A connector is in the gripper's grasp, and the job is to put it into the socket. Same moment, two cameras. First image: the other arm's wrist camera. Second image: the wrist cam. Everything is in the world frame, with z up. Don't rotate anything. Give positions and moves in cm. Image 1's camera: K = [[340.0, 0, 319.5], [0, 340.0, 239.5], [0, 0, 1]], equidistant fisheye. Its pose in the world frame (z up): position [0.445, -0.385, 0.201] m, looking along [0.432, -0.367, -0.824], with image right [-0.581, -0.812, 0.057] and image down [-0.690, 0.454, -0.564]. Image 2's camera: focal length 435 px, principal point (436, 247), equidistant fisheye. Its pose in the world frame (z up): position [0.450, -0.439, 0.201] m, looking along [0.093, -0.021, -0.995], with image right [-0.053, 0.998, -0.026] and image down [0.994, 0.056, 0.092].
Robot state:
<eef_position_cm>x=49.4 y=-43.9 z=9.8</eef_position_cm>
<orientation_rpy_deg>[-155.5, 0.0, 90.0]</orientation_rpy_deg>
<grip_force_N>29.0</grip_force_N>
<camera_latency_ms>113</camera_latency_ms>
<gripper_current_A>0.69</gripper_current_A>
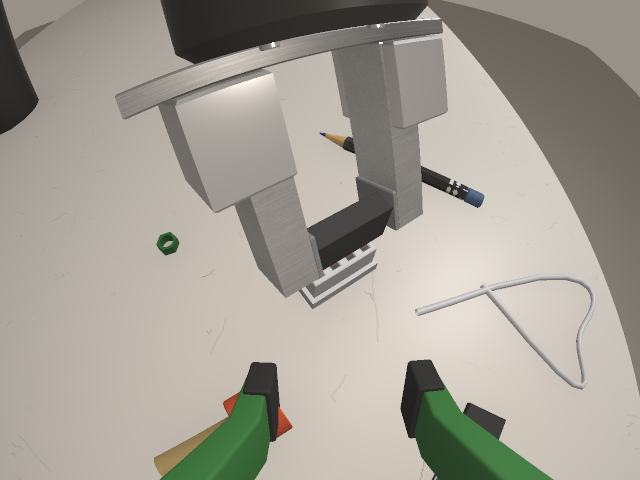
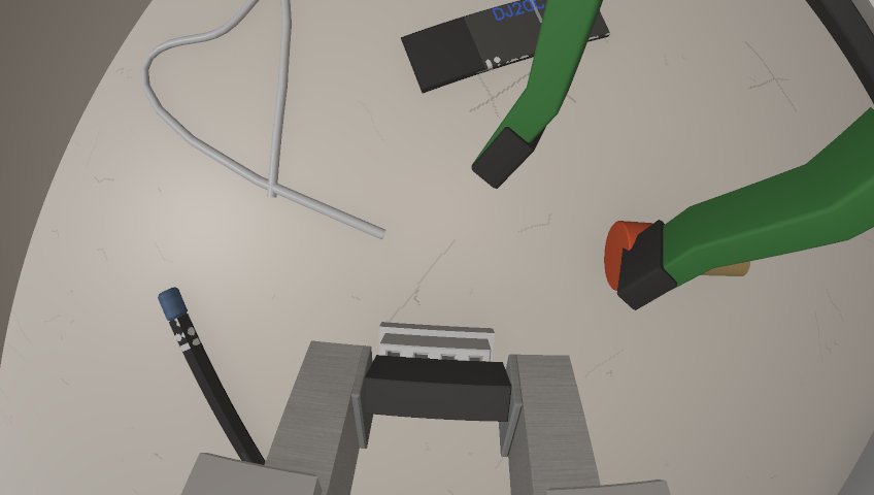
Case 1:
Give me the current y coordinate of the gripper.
-43.9

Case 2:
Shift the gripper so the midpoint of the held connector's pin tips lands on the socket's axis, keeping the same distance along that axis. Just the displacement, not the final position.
x=0.0 y=-0.1 z=0.0

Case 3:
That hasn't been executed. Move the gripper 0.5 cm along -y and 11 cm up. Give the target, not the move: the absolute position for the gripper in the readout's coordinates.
x=49.4 y=-44.4 z=20.8
